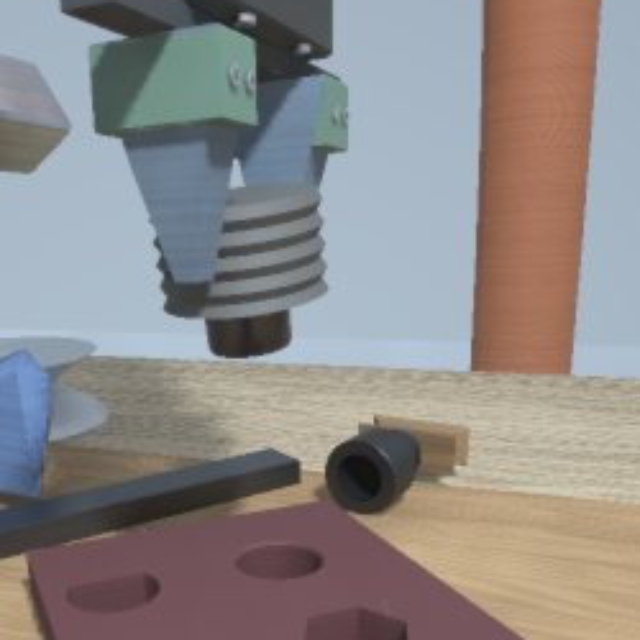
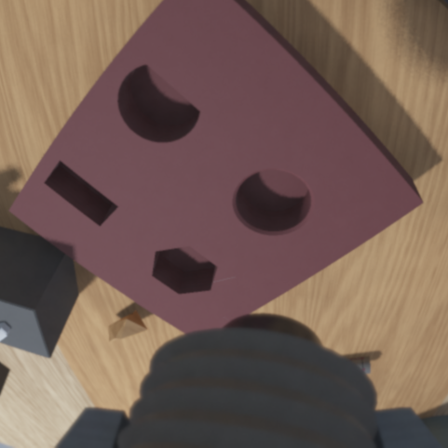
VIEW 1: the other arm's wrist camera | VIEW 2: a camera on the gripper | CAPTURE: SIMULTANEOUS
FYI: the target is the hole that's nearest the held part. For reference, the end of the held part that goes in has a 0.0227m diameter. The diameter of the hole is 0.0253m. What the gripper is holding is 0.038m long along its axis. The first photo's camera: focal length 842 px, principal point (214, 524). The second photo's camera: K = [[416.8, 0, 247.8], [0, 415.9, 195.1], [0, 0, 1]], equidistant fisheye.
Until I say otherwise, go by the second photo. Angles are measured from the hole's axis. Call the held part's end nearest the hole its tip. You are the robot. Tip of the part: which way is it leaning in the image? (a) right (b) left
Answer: a
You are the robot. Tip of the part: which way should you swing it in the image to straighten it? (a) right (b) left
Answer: b
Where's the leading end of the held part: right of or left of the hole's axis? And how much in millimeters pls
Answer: 0.7 mm right
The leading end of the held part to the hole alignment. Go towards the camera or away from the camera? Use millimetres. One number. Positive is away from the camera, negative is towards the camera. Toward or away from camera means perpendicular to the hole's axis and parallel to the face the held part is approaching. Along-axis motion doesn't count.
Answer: 7.3
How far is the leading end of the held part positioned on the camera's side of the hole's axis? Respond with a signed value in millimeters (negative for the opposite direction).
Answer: 7.3
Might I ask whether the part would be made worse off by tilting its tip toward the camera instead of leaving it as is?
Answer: No
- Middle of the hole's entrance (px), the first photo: (278, 559)
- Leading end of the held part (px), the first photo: (250, 345)
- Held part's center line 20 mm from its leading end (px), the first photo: (242, 270)
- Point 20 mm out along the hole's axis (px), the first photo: (277, 495)
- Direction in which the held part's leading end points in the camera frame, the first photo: [0.13, 0.88, 0.46]
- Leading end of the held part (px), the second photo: (270, 347)
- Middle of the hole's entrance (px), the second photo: (273, 204)
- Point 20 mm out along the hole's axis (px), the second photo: (271, 243)
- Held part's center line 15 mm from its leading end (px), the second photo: (258, 408)
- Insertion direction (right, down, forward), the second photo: [0.07, -0.56, 0.82]
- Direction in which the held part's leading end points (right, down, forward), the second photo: [0.18, -0.53, 0.83]
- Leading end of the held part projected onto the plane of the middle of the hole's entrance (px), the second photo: (275, 185)
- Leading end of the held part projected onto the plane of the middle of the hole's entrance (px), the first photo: (256, 554)
